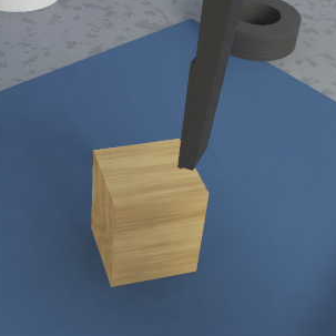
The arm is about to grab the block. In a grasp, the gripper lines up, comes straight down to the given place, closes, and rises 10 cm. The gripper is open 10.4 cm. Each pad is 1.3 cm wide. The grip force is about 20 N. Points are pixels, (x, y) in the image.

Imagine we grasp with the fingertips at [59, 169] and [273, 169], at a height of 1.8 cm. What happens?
The fingers miss it, and close on air.
